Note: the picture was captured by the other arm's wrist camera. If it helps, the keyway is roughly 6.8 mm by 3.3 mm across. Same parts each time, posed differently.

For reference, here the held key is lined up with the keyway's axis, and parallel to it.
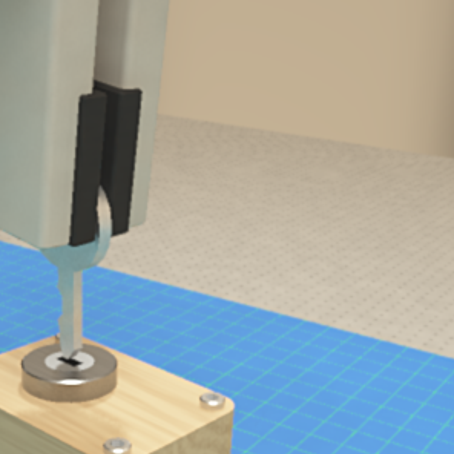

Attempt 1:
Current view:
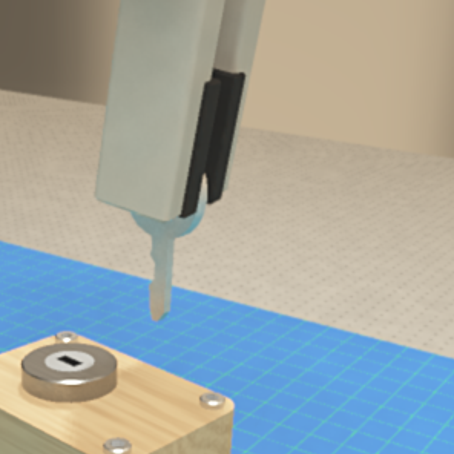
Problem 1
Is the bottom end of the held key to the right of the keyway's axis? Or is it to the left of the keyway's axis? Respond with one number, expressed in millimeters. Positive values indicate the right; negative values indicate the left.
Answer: 22.6
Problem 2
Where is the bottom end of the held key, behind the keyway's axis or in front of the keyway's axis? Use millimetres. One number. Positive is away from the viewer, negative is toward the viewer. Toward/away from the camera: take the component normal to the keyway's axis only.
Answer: 22.2
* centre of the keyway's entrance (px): (69,361)
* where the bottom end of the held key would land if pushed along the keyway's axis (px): (157,328)

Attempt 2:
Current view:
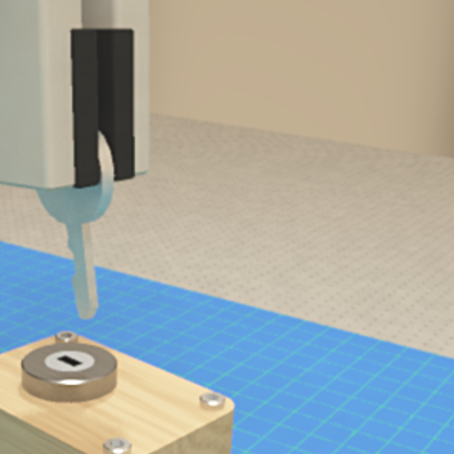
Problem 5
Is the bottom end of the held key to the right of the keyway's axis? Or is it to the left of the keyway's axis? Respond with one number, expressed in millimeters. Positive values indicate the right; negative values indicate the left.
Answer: 4.3
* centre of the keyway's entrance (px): (69,361)
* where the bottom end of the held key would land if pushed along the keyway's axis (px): (86,361)

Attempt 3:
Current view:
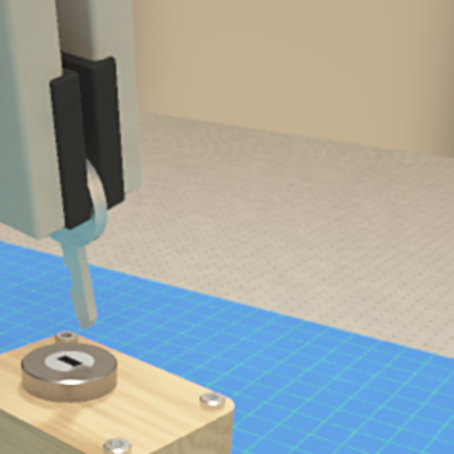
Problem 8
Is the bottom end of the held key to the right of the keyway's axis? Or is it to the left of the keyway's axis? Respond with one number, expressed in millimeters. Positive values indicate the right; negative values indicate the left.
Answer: 4.3
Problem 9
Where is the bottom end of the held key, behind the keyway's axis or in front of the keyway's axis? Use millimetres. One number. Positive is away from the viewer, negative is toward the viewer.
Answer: 2.6
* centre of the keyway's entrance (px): (69,361)
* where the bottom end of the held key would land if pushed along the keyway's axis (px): (86,356)
